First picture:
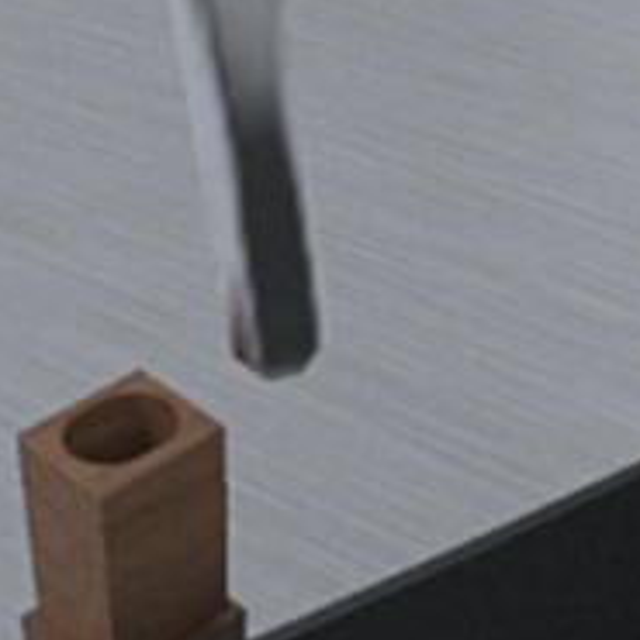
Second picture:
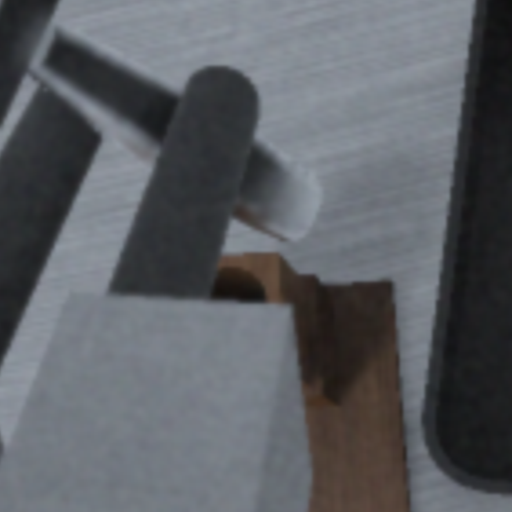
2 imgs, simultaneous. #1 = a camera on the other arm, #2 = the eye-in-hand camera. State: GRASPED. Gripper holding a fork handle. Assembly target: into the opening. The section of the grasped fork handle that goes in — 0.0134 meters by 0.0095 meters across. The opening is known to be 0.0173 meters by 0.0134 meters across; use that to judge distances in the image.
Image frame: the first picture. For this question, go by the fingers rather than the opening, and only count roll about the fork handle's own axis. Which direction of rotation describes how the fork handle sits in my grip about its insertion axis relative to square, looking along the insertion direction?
Clockwise
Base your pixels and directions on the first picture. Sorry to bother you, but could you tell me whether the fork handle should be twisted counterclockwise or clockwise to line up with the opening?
Counterclockwise
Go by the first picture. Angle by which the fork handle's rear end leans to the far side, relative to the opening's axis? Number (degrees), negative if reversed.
1
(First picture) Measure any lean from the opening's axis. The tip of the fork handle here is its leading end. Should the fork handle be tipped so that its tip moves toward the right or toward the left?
Its tip should move toward the left.
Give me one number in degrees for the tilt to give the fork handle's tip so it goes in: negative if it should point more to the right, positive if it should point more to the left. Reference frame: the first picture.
+7°
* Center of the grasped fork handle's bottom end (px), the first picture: (283, 365)
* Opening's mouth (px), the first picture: (120, 428)
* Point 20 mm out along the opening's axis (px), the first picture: (112, 307)
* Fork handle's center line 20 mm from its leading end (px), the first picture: (264, 237)
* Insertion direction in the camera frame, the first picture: [0.07, 0.79, 0.61]
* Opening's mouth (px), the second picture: (231, 312)
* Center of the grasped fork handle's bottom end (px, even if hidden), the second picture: (296, 208)
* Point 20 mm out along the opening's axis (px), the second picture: (208, 295)
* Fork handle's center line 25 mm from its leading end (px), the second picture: (260, 186)
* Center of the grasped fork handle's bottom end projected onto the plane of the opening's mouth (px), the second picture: (304, 219)
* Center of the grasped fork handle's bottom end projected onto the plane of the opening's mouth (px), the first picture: (283, 422)
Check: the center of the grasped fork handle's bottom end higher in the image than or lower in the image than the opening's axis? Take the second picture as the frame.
Higher
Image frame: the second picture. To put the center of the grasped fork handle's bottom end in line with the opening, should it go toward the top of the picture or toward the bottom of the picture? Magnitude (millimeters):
18 mm down
